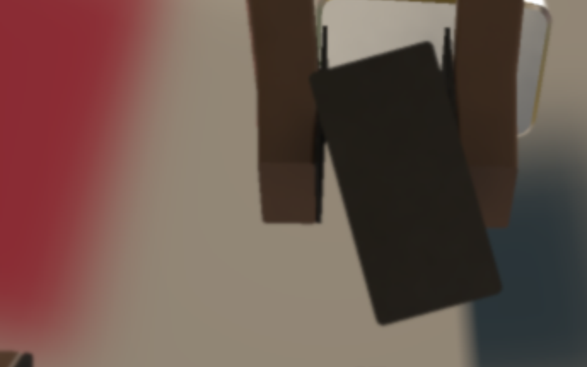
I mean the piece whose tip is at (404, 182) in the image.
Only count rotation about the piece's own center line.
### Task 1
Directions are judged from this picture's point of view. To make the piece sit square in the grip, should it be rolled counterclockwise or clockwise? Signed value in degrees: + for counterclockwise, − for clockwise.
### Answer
-17

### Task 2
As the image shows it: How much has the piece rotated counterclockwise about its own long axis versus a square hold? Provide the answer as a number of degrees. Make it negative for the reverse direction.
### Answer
+17

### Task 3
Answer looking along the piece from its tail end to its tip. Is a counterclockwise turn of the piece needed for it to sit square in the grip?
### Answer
yes
